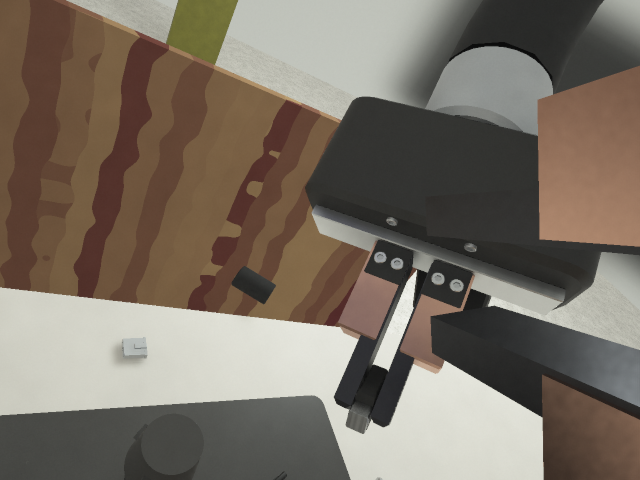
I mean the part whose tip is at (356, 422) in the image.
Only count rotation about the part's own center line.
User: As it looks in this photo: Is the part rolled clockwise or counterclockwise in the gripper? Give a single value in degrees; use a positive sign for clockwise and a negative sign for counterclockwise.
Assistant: -4
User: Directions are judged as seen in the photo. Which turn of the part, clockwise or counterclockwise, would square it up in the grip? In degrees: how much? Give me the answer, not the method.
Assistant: clockwise, 4 degrees
